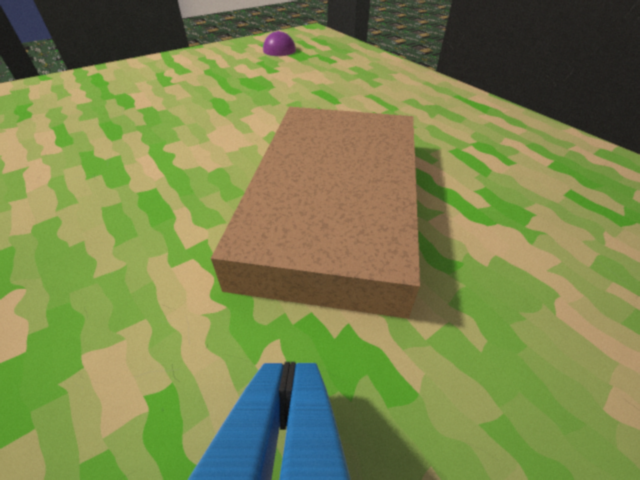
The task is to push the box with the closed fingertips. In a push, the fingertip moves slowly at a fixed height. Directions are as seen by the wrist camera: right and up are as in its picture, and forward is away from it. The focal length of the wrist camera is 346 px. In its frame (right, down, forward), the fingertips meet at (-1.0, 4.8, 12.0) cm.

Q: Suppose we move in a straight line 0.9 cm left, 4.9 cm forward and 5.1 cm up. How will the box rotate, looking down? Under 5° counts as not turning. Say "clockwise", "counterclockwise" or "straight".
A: clockwise

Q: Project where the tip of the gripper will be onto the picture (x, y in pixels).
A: (280, 235)

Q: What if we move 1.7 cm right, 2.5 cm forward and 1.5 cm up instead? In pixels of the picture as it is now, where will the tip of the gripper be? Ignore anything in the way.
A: (335, 318)
